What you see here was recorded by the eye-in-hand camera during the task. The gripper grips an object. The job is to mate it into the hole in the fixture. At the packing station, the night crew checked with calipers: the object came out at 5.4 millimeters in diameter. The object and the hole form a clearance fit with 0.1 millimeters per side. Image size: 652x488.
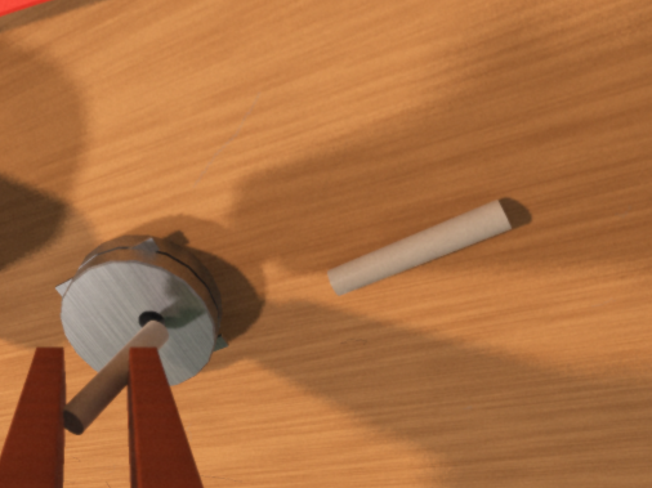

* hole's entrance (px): [151, 321]
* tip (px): [157, 332]
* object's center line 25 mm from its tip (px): [84, 408]
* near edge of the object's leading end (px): [160, 322]
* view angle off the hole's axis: 38.9°
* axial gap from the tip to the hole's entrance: 3.2 mm
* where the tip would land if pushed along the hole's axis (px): [160, 322]
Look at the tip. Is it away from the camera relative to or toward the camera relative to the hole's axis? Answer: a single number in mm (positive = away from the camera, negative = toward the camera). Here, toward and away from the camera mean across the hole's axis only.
-0.5
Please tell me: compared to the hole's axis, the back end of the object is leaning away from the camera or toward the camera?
away
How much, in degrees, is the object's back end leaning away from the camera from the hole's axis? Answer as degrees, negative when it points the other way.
4.6
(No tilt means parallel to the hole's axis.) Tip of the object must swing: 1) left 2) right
1
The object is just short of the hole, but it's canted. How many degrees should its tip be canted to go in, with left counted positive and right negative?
+17.7°
